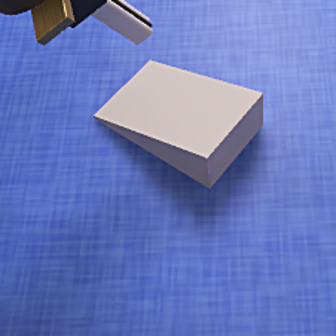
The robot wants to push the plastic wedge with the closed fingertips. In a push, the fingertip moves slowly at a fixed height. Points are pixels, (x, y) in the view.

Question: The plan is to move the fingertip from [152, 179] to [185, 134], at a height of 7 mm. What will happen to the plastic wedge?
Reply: It slides along with almost no turn.
